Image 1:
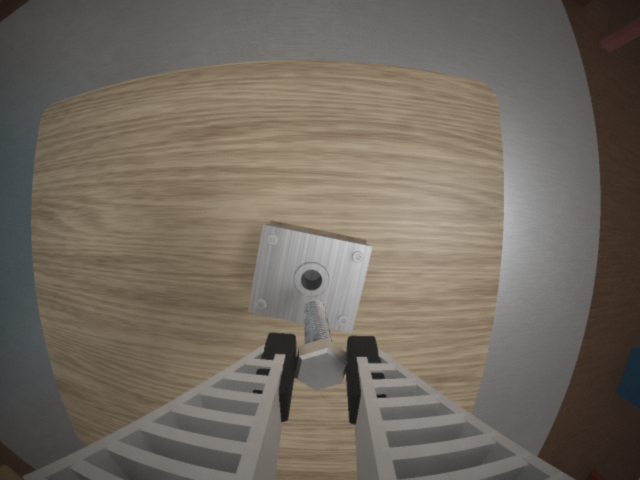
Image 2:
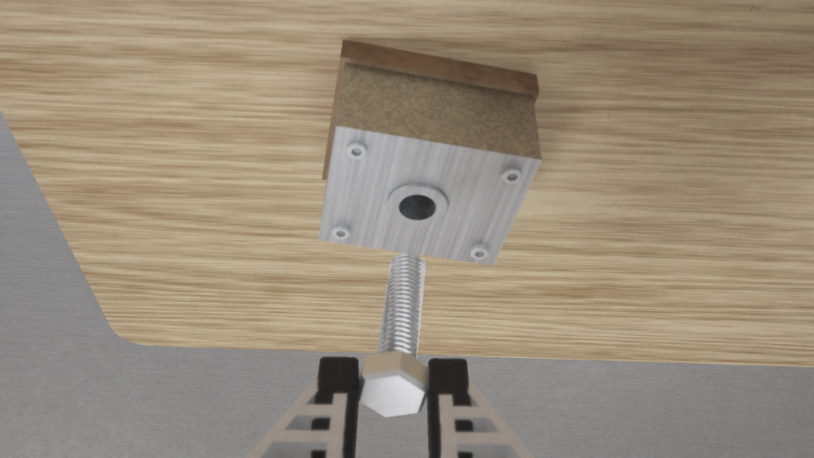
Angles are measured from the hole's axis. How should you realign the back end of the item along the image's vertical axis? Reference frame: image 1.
Tilt it up
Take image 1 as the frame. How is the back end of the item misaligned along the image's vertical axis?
Tilted down
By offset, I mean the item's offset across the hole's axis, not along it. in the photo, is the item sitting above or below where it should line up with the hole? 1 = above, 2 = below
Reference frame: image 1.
2
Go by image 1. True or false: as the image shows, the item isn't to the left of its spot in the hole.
True
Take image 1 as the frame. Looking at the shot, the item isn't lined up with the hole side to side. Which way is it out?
Right
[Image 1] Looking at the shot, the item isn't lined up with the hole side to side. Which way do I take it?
Left
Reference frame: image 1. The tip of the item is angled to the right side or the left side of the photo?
It is angled to the left side.
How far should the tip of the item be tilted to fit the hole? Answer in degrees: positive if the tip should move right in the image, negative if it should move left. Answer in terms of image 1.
+3.3°
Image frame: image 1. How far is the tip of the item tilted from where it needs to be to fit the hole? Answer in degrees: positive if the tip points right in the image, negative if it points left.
-3.3°
